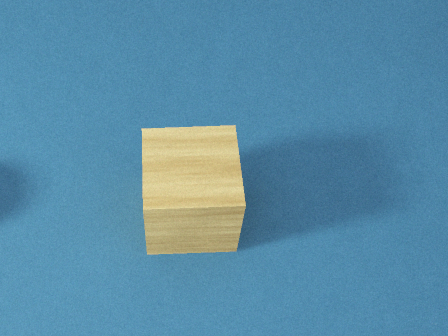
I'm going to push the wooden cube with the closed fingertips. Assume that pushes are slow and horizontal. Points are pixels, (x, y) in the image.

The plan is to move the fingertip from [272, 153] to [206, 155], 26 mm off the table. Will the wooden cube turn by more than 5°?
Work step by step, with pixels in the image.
In the image, it goes mostly left.
The center of mass is at [190, 191].
The push's line passes above the center of mass.
Pushing left, above the center of mass, turns it counterclockwise.
Answer: Yes.
